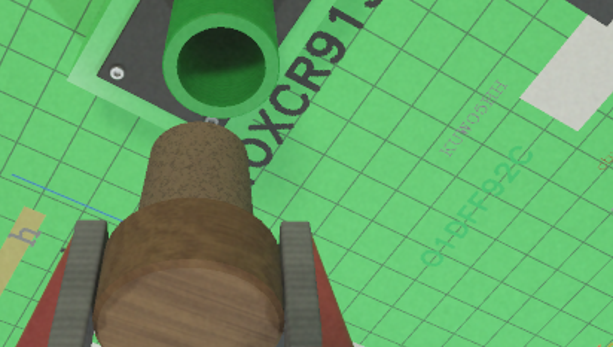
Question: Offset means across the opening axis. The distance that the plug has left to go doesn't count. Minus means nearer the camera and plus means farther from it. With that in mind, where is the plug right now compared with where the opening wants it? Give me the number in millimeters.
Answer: +0.9 mm

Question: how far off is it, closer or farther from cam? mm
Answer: farther, 0.9 mm

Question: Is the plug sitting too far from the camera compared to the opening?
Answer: Yes

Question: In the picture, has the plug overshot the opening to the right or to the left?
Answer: It has overshot to the left.

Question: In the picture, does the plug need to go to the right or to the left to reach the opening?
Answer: It needs to go to the right.

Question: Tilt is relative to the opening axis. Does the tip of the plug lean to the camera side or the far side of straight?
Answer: It leans to the camera side, by 7°.

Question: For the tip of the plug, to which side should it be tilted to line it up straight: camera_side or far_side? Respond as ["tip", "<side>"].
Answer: ["tip", "far_side"]
